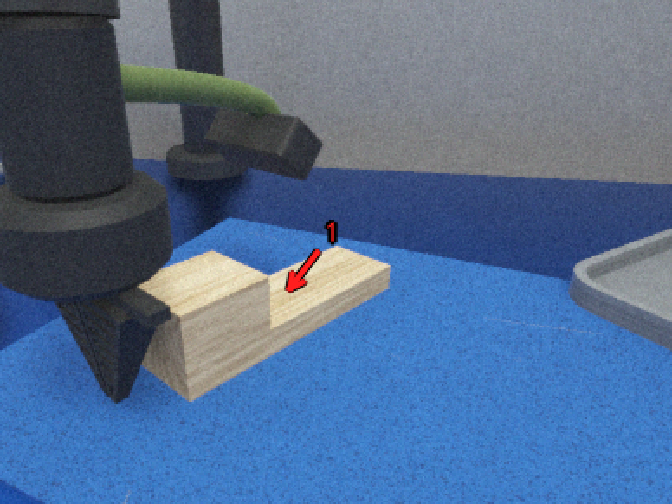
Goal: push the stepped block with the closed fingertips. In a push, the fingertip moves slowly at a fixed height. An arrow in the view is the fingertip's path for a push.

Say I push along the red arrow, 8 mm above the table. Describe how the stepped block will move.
It slides, and turns clockwise by about 15° (seen from above).
